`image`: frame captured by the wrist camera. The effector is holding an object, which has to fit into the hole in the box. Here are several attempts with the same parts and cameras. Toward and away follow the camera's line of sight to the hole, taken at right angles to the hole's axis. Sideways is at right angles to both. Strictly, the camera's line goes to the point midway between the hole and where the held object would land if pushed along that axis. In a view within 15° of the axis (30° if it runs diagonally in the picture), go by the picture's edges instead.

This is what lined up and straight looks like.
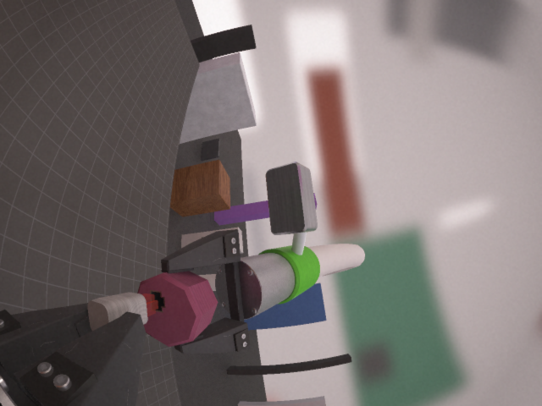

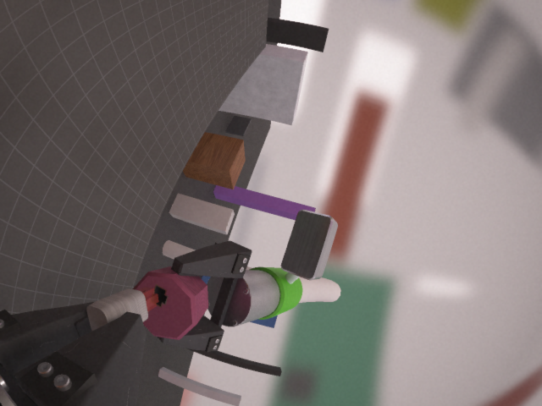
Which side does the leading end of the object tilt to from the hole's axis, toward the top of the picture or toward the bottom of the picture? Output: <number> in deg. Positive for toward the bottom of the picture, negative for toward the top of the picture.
-1
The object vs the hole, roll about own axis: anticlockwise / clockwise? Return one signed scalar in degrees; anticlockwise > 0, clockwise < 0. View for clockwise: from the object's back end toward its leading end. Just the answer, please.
24
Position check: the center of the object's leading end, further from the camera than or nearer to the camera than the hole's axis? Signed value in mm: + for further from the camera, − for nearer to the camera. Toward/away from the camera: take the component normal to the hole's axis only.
-2.1
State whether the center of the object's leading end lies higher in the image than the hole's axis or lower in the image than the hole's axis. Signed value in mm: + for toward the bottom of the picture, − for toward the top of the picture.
-1.9
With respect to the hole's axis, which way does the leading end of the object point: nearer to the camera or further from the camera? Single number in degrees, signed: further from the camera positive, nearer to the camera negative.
-9
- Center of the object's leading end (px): [151, 296]

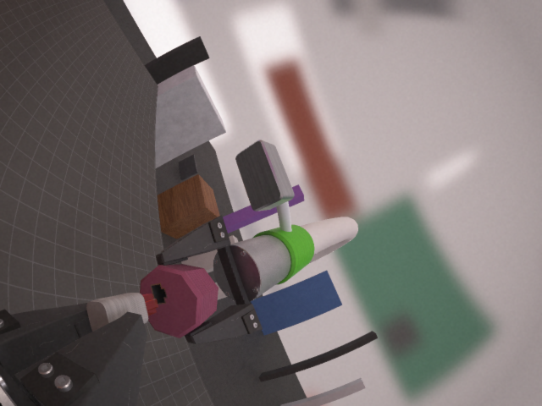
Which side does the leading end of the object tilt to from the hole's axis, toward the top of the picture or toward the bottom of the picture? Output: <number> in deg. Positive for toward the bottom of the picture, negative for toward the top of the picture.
0
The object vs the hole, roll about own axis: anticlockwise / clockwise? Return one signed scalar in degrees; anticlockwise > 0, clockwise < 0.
-5
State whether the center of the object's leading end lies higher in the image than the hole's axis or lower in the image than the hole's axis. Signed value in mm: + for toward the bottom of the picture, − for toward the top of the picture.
4.0
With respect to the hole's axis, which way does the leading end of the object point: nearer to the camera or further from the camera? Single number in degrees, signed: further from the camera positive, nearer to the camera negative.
0
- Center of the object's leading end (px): [150, 303]

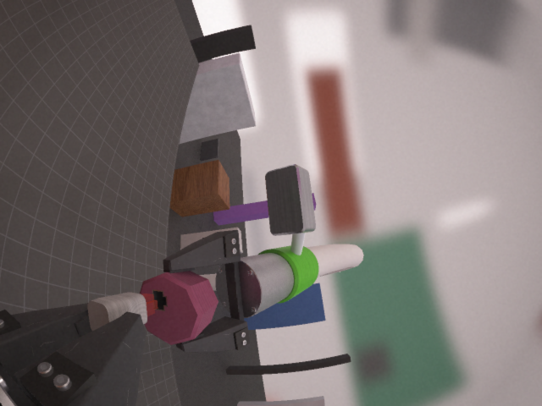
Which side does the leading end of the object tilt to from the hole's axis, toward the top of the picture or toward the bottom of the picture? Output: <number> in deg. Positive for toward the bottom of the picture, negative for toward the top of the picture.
0
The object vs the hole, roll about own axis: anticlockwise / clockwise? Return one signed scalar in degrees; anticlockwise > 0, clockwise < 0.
0
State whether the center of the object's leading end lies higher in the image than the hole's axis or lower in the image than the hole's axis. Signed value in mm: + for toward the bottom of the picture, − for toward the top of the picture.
-0.1
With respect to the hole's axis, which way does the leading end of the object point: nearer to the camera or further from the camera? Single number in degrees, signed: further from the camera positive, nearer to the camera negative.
0
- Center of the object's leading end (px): [150, 303]
